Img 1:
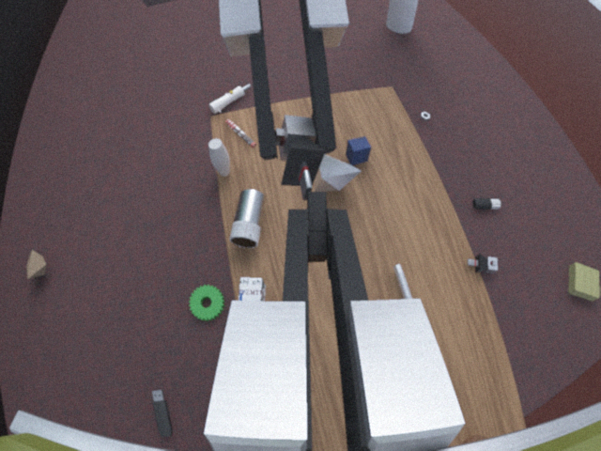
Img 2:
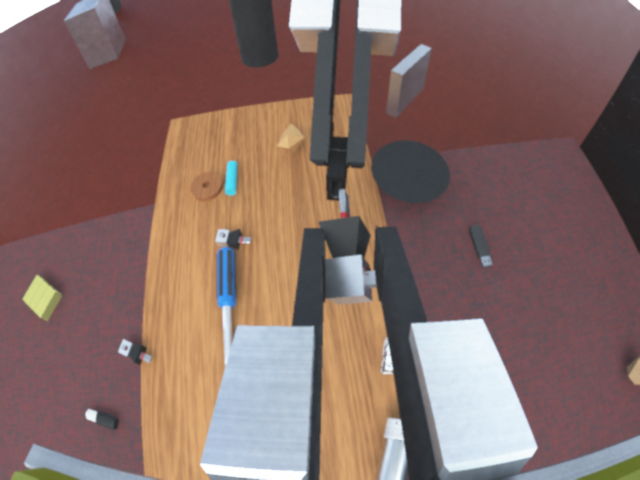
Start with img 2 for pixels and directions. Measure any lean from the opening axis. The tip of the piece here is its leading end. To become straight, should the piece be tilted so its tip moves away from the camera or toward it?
It should be tilted so its tip moves away from the camera.
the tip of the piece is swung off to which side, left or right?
left
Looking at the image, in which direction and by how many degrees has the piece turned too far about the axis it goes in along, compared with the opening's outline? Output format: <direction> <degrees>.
counterclockwise 14.8
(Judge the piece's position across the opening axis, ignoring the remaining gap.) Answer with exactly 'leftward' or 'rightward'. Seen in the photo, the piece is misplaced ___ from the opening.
rightward
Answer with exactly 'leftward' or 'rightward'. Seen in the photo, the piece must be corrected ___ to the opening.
leftward
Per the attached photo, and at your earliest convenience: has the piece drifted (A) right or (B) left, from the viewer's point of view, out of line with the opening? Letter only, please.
A
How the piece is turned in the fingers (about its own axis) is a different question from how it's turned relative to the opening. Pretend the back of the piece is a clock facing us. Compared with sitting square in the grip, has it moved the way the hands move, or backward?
It has moved backward, 15.6°.
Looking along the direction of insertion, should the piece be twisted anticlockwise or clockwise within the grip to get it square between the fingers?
clockwise
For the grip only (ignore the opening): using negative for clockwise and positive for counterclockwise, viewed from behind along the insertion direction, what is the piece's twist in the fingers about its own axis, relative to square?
15.6°
